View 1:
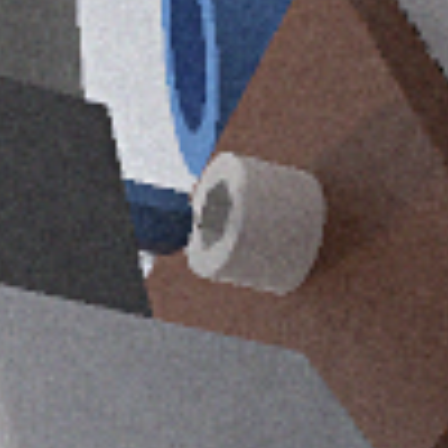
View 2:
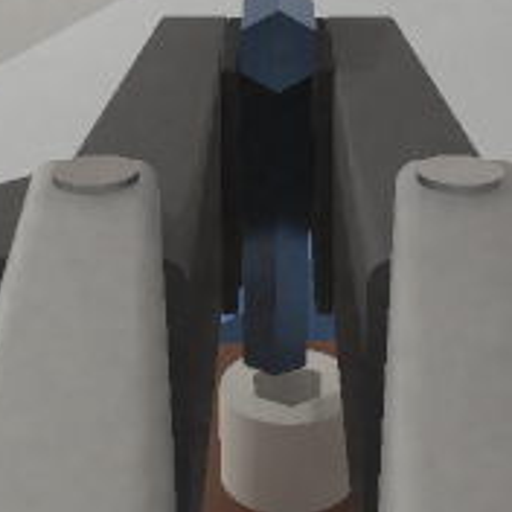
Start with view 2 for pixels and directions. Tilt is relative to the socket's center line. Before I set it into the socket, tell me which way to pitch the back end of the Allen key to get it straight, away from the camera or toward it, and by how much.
Away from the camera by 2.2°

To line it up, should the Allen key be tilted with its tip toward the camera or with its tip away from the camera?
Tilt it 2.2° with its tip toward the camera.

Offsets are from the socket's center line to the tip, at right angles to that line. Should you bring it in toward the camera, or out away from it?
Out away from it

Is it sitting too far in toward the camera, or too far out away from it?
Too far in toward the camera

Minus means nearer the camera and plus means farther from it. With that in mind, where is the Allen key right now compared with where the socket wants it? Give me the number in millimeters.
-1.3 mm

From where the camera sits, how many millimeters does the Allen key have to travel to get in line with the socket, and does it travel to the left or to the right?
1.4 mm, to the right
